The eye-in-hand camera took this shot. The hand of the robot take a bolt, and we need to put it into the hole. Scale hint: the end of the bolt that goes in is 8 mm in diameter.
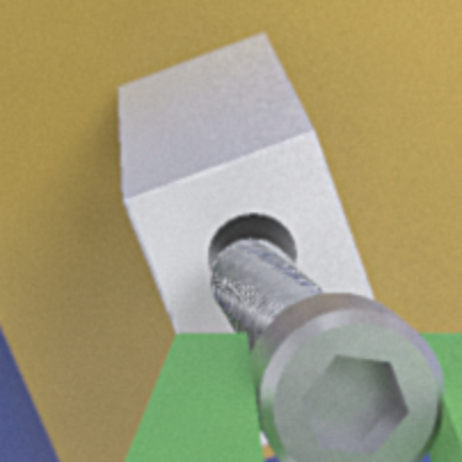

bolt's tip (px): (250, 278)
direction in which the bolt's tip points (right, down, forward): [-0.08, -0.14, 0.99]
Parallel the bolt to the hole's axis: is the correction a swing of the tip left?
no
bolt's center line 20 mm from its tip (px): (284, 319)
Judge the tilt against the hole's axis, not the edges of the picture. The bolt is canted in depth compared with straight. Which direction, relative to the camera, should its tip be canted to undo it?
Toward the camera
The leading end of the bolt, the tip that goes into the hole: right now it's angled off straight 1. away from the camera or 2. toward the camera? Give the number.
1
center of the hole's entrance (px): (252, 255)
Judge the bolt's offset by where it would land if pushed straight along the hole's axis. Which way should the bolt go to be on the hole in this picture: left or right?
right
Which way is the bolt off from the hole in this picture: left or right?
left
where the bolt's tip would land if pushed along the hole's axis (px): (244, 255)
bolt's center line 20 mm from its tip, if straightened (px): (271, 360)
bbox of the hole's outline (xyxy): [207, 213, 296, 297]
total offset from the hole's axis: 0.0008 m
